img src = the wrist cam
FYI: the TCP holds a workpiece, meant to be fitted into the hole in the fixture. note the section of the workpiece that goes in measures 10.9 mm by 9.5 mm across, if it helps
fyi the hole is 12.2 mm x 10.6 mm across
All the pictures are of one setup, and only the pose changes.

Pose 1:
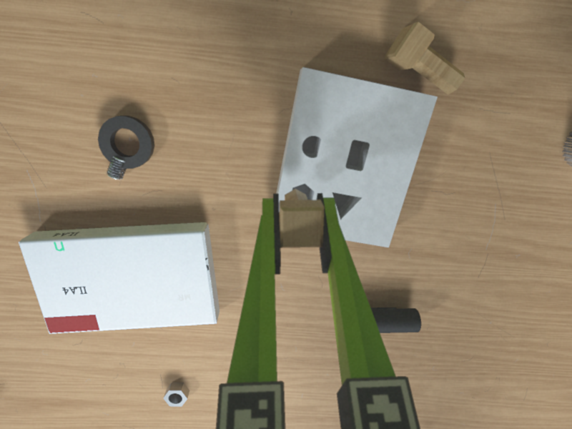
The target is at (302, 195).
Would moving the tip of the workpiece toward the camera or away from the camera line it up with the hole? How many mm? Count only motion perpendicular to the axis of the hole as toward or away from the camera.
Away, 2.1 mm

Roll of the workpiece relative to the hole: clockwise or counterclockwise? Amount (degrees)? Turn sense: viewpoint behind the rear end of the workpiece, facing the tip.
Counterclockwise, 11 degrees

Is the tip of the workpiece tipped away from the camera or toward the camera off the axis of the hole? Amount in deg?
0 degrees

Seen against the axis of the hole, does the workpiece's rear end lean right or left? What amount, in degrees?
Right, 1 degree

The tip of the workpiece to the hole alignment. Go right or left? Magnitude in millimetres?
Right, 3.7 mm

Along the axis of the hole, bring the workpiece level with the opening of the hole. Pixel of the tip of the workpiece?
(293, 193)

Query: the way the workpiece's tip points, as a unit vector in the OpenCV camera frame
[-0.05, -0.34, 0.94]

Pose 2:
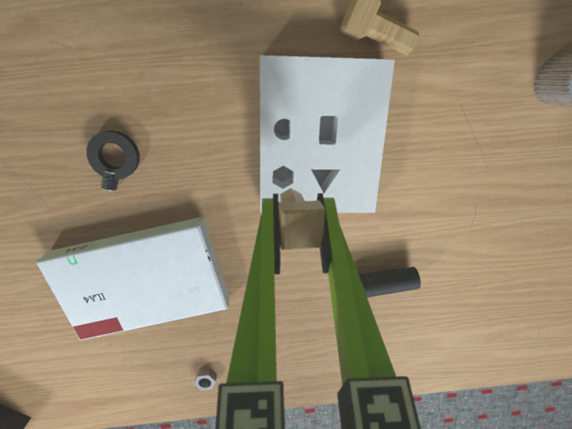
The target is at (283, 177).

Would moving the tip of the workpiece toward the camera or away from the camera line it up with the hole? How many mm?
Toward, 4.2 mm

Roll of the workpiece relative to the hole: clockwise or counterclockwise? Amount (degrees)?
Counterclockwise, 1 degree

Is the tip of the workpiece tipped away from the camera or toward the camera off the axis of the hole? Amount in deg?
Toward, 1 degree

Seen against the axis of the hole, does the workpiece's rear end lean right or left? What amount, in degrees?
Right, 4 degrees

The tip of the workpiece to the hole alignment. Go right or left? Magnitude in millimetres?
Left, 1.7 mm

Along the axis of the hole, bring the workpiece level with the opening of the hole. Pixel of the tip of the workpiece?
(287, 184)

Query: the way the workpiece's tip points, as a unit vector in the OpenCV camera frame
[-0.13, -0.37, 0.92]

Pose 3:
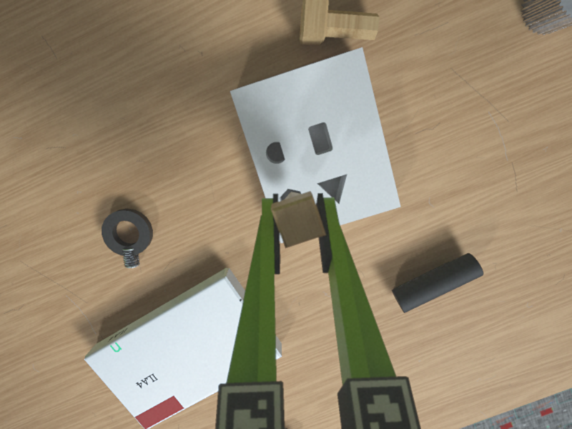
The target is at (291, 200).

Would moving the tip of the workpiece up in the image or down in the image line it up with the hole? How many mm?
Down, 1.0 mm

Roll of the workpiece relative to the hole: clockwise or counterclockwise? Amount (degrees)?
Counterclockwise, 2 degrees

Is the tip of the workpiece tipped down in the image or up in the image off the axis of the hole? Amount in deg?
0 degrees

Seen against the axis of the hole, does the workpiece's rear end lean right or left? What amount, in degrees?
0 degrees

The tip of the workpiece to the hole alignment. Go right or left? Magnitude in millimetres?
Left, 1.1 mm

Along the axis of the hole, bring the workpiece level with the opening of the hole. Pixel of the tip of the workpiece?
(294, 198)

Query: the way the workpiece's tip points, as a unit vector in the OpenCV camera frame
[-0.02, -0.23, 0.97]

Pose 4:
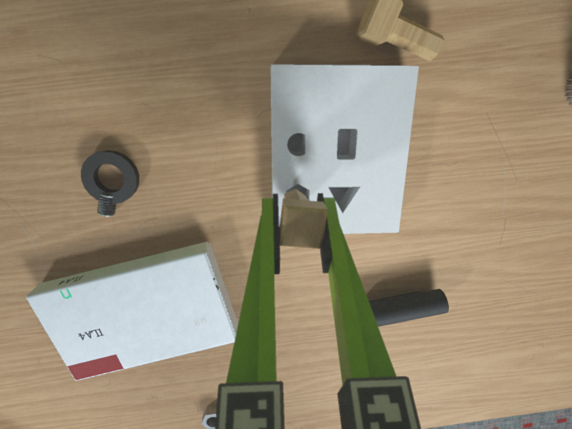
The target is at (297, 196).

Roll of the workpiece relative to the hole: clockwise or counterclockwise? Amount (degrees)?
Clockwise, 7 degrees

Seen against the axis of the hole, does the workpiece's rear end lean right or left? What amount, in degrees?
Right, 1 degree

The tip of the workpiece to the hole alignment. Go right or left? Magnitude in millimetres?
Right, 2.2 mm

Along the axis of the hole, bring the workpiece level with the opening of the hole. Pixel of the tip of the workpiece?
(293, 197)

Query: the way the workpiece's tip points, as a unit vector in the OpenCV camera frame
[-0.08, -0.33, 0.94]

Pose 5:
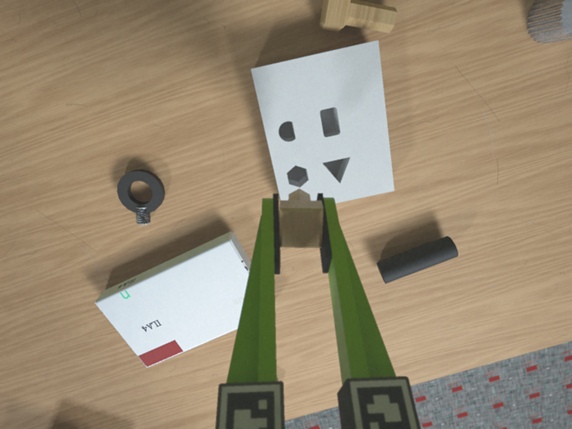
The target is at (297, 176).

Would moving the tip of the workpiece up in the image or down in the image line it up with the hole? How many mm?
Up, 3.6 mm

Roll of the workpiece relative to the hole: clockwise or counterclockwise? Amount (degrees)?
Clockwise, 12 degrees

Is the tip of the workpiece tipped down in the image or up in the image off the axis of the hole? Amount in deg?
Up, 1 degree

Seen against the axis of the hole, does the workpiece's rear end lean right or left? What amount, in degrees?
Left, 3 degrees

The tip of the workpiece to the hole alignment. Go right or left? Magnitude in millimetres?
Right, 1.4 mm

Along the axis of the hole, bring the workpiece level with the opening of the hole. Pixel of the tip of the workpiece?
(295, 183)

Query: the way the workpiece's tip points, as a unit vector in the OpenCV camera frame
[0.01, -0.35, 0.94]

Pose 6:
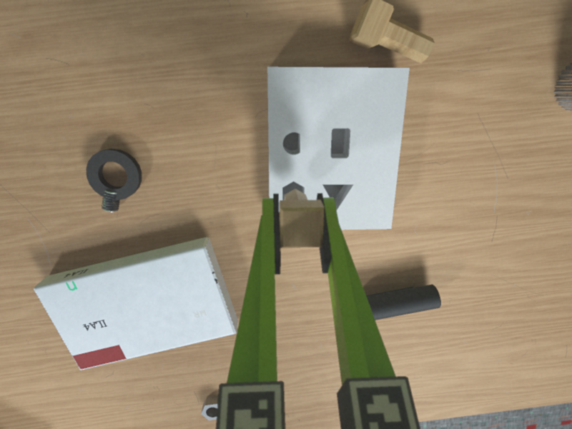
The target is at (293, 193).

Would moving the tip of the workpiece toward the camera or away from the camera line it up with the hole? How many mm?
0.0 mm

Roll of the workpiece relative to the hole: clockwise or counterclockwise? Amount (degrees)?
0 degrees

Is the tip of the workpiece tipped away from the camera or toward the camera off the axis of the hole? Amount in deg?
0 degrees

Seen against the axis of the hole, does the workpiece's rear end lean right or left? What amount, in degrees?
0 degrees

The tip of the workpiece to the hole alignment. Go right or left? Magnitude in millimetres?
0.0 mm

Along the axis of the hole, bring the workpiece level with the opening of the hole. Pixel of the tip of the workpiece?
(293, 193)

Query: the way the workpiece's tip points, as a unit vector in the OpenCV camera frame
[-0.05, -0.34, 0.94]

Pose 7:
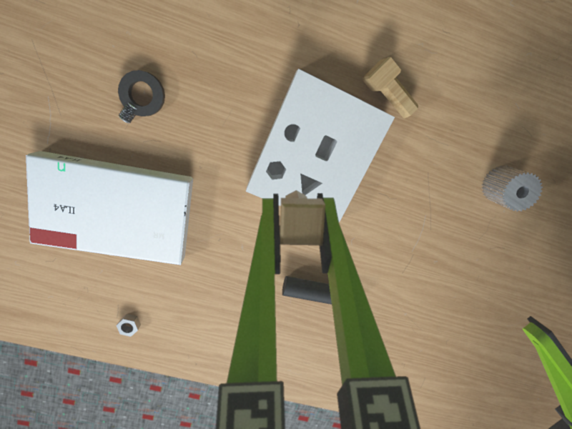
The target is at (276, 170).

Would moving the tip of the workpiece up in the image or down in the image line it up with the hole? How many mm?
Up, 3.5 mm

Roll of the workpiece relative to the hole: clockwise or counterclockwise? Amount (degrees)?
Counterclockwise, 22 degrees

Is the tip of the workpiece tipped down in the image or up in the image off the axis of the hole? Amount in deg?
Down, 2 degrees

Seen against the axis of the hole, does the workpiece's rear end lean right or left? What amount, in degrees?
0 degrees

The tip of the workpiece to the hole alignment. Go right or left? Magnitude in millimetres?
Left, 7.6 mm

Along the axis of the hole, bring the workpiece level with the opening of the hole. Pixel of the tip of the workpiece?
(289, 176)

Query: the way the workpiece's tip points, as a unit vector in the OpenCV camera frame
[-0.05, -0.28, 0.96]

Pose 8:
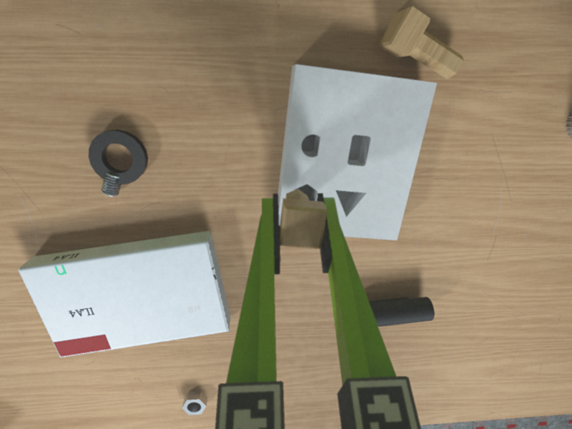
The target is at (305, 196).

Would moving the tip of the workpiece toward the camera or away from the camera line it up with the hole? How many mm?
Away, 2.1 mm

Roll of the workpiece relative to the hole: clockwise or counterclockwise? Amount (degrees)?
0 degrees

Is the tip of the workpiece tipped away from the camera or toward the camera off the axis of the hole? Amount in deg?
Away, 2 degrees

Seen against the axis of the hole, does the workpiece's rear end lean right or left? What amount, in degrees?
Left, 1 degree

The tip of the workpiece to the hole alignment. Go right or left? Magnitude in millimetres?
Right, 4.6 mm

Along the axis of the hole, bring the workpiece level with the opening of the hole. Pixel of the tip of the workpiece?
(294, 195)

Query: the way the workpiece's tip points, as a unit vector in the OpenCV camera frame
[-0.05, -0.34, 0.94]
